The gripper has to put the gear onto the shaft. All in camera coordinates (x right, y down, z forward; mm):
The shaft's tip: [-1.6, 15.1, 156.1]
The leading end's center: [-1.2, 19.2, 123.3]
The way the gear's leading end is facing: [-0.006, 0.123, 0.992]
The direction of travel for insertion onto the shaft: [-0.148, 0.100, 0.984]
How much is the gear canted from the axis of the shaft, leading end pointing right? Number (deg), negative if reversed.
8

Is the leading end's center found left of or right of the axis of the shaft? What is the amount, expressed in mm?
left, 4.3 mm

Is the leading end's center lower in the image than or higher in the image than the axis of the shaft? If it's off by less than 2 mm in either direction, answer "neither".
lower

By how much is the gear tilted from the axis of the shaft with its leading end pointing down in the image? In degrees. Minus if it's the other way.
1
